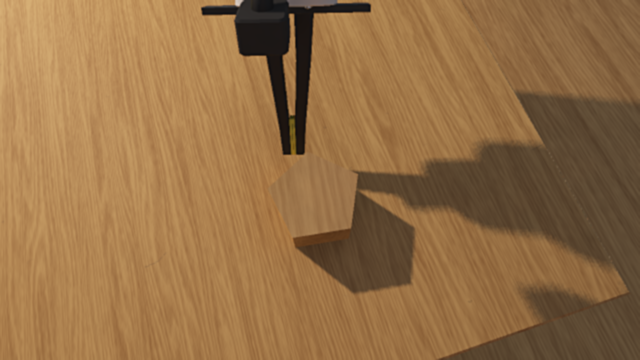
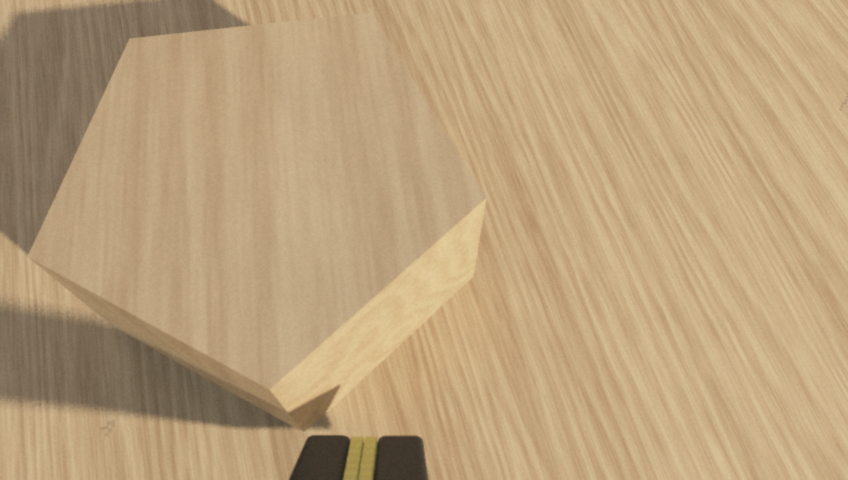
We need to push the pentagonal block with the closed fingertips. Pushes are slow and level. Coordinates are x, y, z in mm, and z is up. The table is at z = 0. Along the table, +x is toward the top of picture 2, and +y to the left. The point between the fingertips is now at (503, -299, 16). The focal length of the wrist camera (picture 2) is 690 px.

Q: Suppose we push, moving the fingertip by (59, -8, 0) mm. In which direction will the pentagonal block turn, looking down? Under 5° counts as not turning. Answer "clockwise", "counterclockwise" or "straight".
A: counterclockwise

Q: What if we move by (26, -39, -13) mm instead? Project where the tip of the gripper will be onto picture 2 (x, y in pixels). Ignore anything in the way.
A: (564, 342)
